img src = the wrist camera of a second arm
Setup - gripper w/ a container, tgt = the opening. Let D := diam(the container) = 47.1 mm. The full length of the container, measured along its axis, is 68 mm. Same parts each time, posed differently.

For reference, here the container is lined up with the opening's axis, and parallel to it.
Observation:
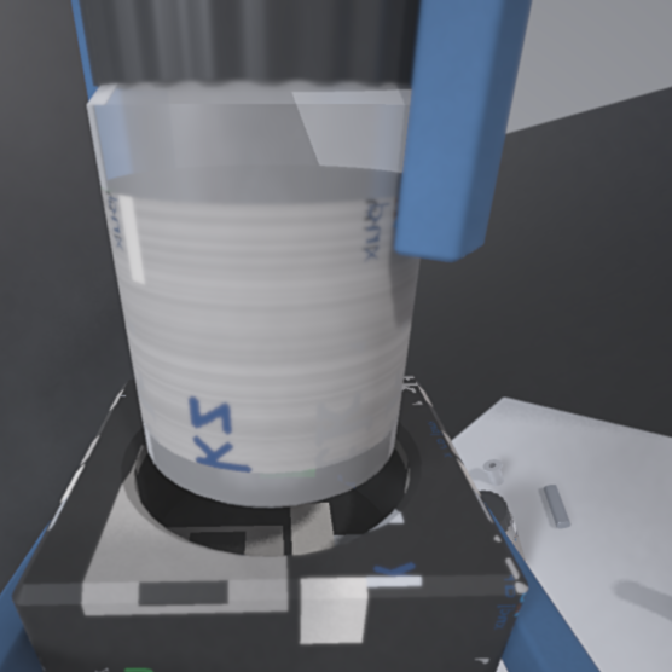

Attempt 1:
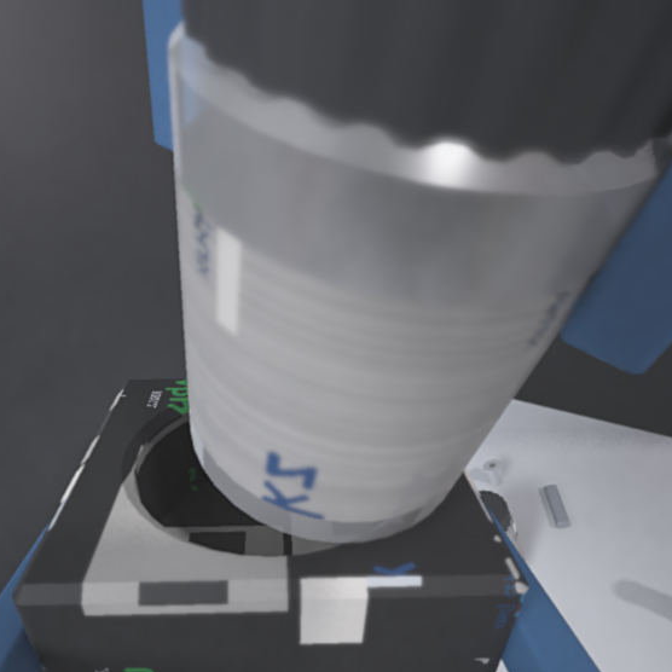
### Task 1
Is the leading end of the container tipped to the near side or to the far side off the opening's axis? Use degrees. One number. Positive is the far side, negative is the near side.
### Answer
19

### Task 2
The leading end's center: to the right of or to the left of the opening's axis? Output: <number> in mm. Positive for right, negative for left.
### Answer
9.9

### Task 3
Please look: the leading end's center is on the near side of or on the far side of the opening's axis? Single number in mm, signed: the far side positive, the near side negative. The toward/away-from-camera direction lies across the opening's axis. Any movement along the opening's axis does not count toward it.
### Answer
-6.5

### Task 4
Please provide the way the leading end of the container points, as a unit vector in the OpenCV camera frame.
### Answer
[-0.11, 0.61, 0.78]

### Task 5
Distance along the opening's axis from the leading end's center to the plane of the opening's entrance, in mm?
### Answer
9.3 mm

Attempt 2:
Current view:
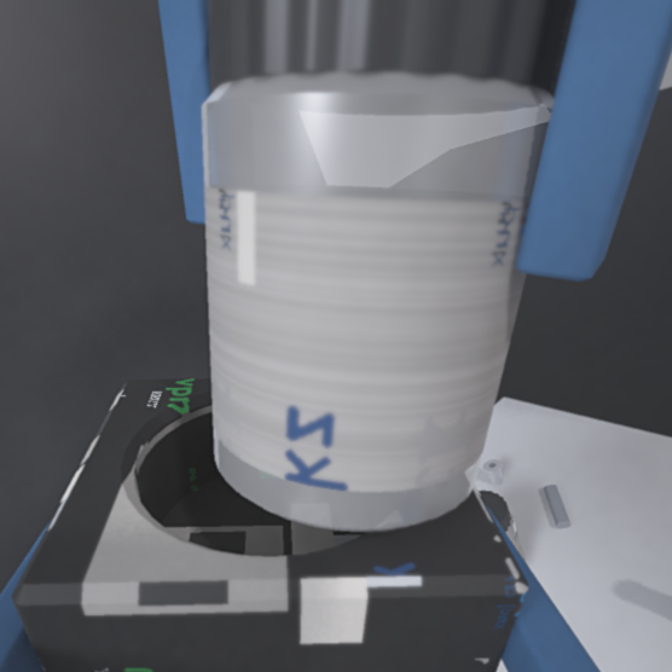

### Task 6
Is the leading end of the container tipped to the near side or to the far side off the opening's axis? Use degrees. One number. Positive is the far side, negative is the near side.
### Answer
-5

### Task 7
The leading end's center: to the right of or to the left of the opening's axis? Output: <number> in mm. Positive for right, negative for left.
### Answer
13.5

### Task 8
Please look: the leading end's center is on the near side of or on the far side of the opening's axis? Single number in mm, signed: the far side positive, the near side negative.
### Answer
-5.8

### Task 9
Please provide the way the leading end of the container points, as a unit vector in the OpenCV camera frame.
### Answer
[-0.03, 0.89, 0.46]

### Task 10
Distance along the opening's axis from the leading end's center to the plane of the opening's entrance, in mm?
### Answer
2.2 mm

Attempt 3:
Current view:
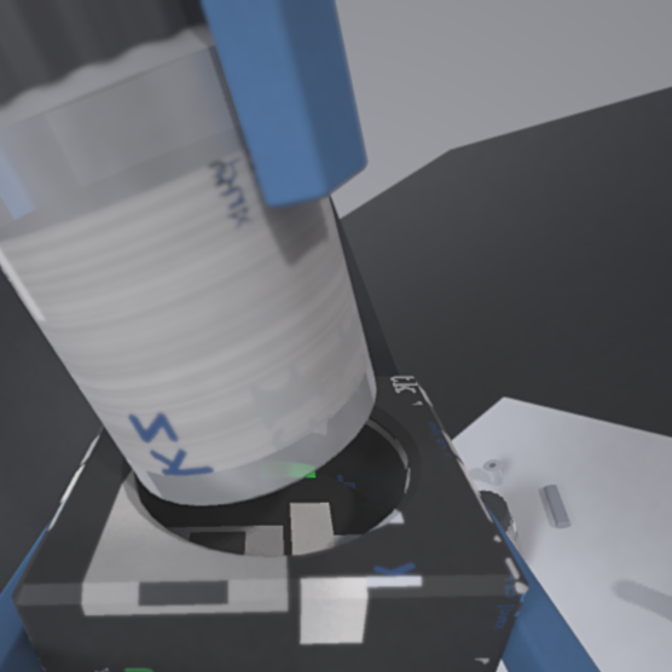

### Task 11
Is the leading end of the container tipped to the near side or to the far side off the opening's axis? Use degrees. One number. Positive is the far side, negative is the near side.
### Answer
3

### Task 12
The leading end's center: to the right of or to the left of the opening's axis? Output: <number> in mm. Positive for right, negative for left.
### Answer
-3.0

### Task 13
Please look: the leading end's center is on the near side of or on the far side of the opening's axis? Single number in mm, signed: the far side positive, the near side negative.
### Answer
-0.8

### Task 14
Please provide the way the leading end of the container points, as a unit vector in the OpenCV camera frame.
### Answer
[0.31, 0.77, 0.56]

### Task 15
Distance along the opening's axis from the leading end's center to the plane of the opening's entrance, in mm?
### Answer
6.9 mm

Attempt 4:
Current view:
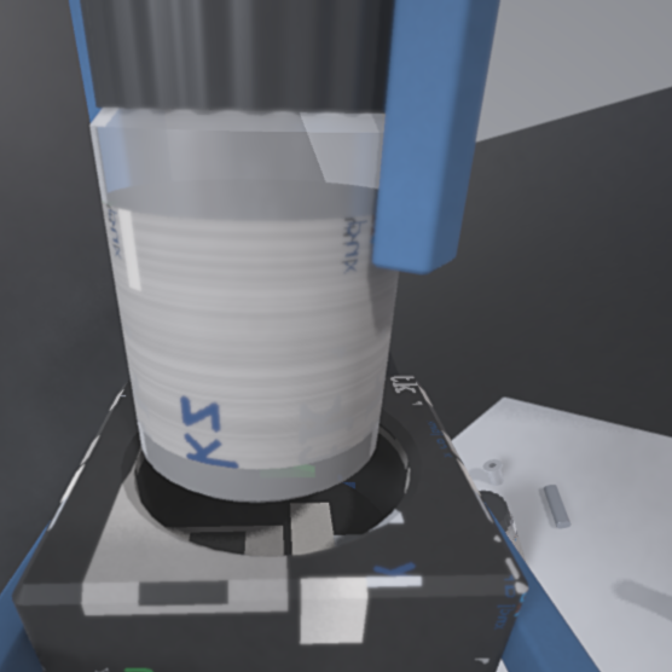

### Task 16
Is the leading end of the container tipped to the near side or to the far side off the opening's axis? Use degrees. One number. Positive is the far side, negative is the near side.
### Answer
-1

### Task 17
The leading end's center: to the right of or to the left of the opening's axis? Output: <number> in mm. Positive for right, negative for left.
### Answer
-2.3

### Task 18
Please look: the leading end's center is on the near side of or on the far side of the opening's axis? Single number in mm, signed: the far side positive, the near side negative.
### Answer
4.3

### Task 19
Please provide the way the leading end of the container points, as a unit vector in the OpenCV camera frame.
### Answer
[-0.02, 0.85, 0.53]

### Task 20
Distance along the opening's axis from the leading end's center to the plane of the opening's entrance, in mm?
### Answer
0.6 mm

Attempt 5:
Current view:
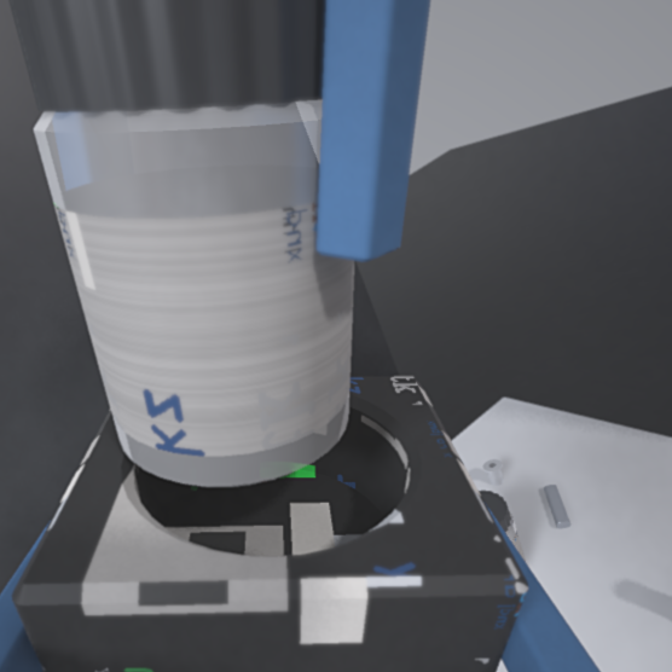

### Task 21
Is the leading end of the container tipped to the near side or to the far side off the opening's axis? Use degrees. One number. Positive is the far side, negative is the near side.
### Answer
2

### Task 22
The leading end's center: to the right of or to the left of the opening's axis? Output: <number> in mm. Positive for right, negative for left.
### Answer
-7.2

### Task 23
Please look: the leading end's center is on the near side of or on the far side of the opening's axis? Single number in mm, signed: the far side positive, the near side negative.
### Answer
8.6

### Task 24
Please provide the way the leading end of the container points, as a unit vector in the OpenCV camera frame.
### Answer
[0.04, 0.82, 0.57]

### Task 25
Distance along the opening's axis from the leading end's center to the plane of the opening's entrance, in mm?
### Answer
1.7 mm

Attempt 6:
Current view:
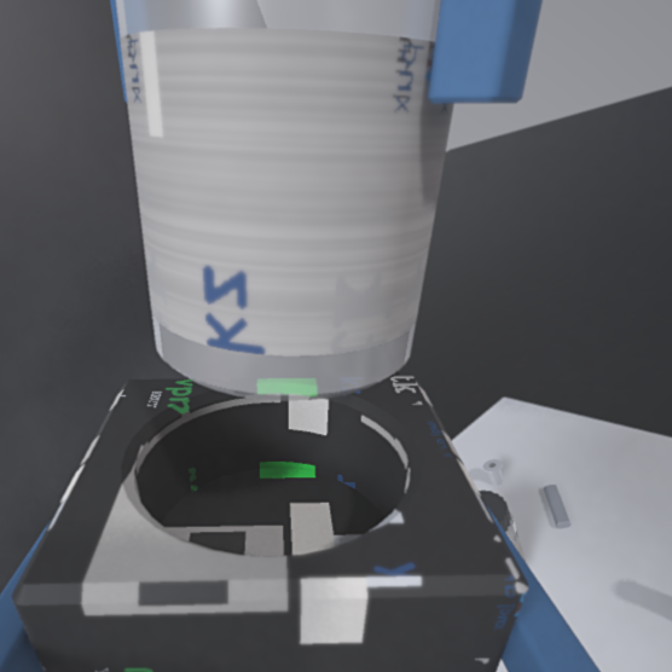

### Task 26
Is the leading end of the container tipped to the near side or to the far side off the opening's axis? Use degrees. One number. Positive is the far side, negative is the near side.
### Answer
0

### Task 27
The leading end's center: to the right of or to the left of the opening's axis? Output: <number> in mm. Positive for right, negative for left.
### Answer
2.4

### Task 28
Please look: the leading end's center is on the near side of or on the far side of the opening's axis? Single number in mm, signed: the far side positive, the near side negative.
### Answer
6.8

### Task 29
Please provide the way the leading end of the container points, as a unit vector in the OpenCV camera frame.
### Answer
[-0.03, 0.84, 0.54]

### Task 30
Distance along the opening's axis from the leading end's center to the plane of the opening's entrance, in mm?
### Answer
19.1 mm

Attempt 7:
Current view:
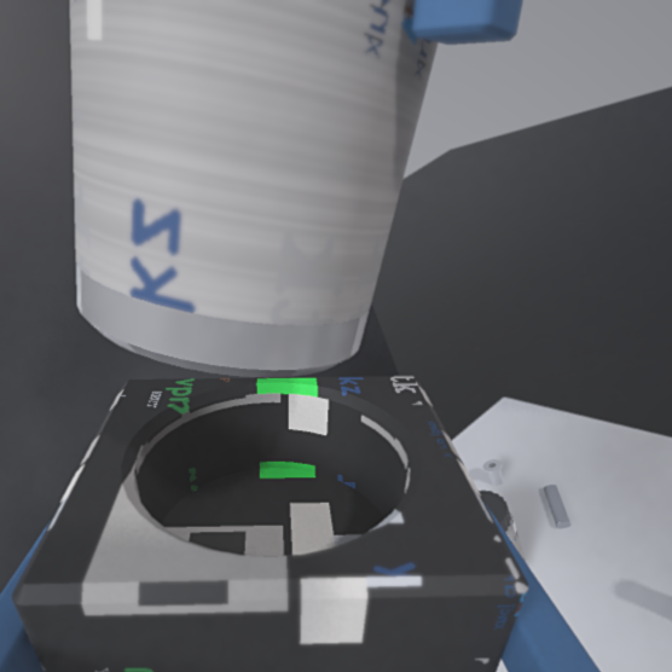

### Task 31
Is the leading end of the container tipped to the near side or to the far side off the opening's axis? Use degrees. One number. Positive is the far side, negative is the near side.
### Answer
-3

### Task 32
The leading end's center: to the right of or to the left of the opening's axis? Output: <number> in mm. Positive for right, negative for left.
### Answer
-7.8

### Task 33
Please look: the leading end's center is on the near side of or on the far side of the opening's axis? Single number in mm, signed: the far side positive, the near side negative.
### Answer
1.2

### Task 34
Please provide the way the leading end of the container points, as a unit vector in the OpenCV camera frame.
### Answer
[-0.17, 0.86, 0.48]

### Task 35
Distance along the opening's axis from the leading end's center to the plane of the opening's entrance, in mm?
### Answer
25.5 mm
